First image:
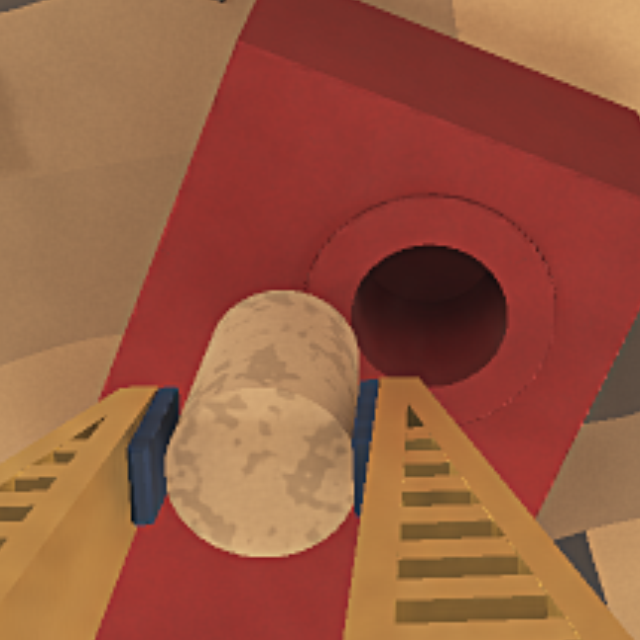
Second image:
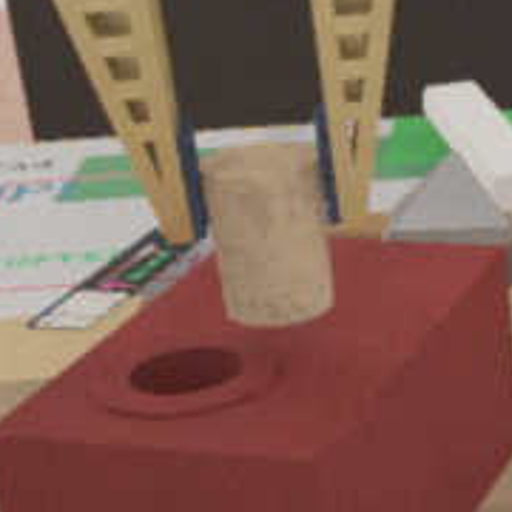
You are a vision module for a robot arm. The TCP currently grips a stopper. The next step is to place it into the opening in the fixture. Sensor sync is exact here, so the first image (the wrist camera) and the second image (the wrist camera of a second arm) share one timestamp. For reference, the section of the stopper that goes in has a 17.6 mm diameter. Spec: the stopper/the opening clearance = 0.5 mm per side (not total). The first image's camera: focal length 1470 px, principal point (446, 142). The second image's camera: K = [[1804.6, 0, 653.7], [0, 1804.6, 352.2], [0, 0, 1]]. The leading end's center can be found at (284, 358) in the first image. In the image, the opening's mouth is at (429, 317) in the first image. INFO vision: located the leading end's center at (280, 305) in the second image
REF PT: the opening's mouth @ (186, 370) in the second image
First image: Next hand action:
Shift the stopper 16 mm right and 2 mm toward the camera. Then guide it straight in.
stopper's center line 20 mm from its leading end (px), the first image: (266, 449)
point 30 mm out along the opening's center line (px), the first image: (431, 447)
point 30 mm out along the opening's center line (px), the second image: (155, 193)
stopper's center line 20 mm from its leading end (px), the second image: (263, 186)
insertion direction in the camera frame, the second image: [0.05, 0.91, 0.41]
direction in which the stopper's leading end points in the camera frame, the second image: [0.05, 0.91, 0.41]
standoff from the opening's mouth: 9 mm
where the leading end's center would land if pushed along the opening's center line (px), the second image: (288, 358)
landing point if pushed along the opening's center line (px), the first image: (291, 322)

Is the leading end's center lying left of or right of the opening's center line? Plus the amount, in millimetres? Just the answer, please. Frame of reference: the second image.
right, 16 mm

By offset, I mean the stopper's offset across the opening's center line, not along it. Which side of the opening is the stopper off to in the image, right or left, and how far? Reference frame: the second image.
Right, 16 mm
